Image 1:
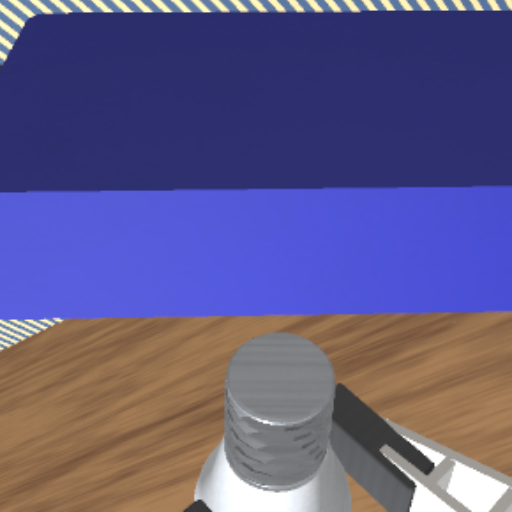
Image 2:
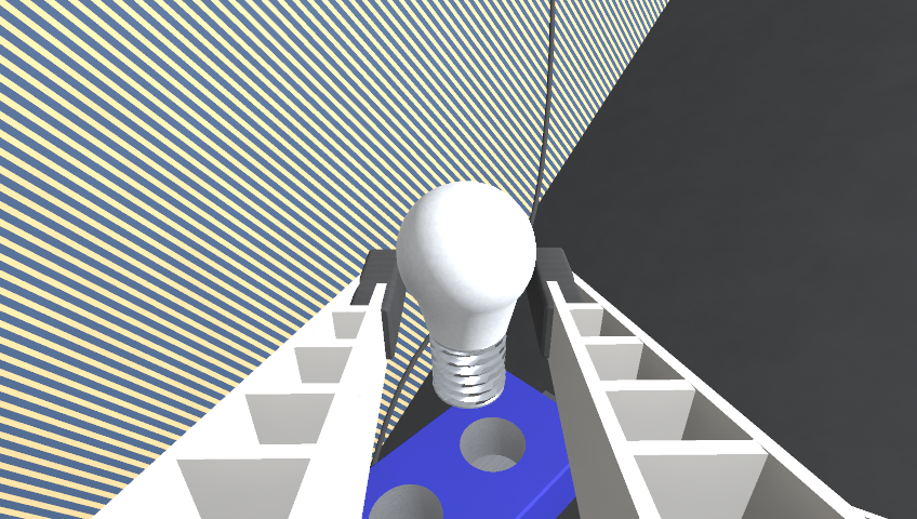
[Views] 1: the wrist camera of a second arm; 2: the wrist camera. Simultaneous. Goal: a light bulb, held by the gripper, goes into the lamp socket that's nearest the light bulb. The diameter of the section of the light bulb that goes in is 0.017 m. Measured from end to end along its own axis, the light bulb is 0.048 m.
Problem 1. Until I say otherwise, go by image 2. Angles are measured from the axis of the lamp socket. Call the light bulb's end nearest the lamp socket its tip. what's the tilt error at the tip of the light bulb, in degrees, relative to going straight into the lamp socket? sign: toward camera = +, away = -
+1.6°
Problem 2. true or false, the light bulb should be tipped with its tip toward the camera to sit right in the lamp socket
false
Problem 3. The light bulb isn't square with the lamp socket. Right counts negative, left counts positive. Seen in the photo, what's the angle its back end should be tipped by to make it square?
1.8°
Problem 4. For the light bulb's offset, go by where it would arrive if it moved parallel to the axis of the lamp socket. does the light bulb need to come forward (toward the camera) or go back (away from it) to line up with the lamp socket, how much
back, 8.2 mm
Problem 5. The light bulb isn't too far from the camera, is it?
No, it isn't.
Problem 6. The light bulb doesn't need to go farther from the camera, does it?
Yes, it does.
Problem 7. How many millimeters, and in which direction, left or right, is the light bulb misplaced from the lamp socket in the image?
5.2 mm, left
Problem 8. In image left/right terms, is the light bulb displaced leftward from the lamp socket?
Yes
